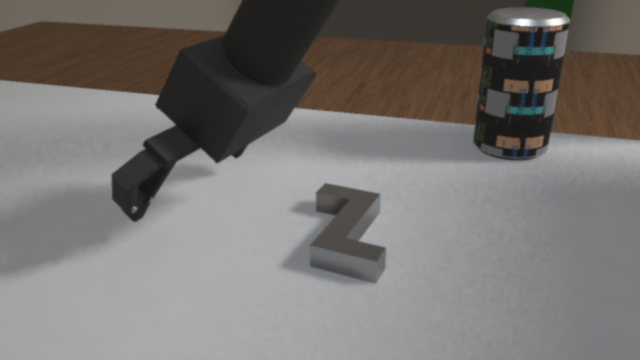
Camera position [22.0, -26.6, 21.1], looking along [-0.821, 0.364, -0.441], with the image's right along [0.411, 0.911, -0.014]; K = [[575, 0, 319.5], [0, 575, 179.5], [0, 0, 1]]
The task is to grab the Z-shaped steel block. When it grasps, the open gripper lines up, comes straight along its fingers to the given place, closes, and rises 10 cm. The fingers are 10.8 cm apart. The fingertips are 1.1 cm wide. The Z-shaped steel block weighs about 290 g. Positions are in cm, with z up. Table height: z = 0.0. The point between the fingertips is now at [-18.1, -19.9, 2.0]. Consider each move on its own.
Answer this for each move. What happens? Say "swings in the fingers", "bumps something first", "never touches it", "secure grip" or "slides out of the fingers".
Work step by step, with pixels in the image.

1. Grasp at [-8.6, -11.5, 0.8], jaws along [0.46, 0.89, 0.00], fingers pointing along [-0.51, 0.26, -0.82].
Open fingertips: [263, 225] and [420, 227]
Their height above the table: 0.8 cm
Way in: clear.
The fingers overlap it by 1.3 cm from their tips.
Width at the pads: 2.3 cm
Once gripped, the pads press on it head-on.
Weight: about 290 g
Center of mass: [347, 227]
The pads can hold that.
Answer: secure grip

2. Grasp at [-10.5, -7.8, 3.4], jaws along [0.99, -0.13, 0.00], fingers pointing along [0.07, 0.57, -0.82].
Open fingertips: [350, 143] and [407, 204]
Their height above the table: 3.4 cm
Way in: clear.
Between the pads: nothing. They close 2.7 cm to the side of it.
Answer: never touches it

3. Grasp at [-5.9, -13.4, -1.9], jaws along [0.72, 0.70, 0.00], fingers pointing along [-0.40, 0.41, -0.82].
Open fingertips: [260, 270] and [415, 305]
Their height above the table: -1.9 cm
Way in: a finger hits the table at [242, 263].
Answer: bumps something first
